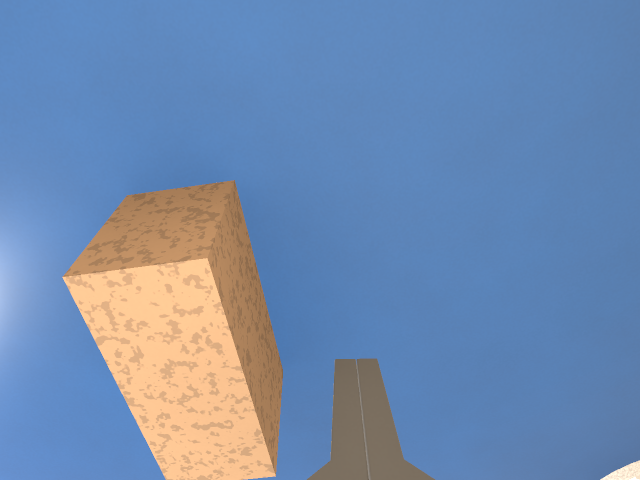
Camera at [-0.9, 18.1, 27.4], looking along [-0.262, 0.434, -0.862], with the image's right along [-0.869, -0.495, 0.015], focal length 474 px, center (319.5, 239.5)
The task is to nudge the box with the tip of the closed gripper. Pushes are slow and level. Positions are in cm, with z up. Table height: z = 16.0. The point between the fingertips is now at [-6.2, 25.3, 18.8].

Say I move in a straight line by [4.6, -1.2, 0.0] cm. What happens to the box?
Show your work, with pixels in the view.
The push goes from [355, 372] to [201, 262].
In the view, it goes mostly left.
The center of mass is at [201, 336]. Projected to the push's height, it's at [193, 362].
The push's line passes above the center of mass.
Pushing left, above the center of mass, turns it counterclockwise.
Answer: It slides, and turns counterclockwise by about 15° (seen from above).

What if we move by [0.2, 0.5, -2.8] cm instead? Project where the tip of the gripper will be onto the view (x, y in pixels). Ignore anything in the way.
[333, 312]

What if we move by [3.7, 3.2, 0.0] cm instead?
[169, 401]

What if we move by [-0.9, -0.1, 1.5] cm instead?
[397, 432]
